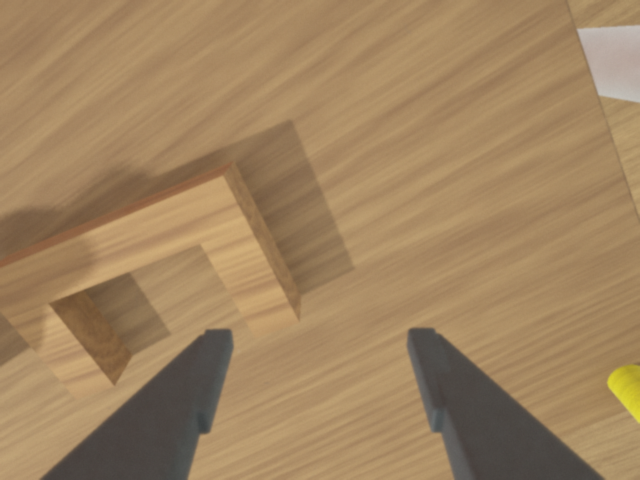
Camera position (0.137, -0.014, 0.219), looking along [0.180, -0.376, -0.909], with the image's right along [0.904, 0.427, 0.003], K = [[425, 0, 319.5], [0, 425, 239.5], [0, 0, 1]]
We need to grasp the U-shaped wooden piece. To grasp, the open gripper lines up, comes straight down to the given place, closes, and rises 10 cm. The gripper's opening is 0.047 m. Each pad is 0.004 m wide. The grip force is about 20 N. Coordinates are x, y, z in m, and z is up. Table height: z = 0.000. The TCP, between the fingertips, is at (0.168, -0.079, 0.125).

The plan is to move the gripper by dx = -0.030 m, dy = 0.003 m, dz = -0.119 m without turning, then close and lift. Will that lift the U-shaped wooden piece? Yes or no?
No

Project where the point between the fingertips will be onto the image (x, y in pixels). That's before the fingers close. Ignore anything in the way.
(269, 167)

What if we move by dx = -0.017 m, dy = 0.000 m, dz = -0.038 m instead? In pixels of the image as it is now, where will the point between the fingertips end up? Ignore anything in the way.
(274, 252)

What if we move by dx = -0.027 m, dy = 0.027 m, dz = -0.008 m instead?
(270, 203)

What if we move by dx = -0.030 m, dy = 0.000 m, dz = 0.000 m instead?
(216, 298)

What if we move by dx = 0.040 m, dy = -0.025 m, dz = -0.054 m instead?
(379, 333)

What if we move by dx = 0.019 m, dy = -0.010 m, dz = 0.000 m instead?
(363, 385)

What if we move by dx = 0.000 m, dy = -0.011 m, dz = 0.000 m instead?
(303, 366)

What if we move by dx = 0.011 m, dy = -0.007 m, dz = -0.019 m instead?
(340, 330)

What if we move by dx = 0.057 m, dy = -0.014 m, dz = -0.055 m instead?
(425, 327)
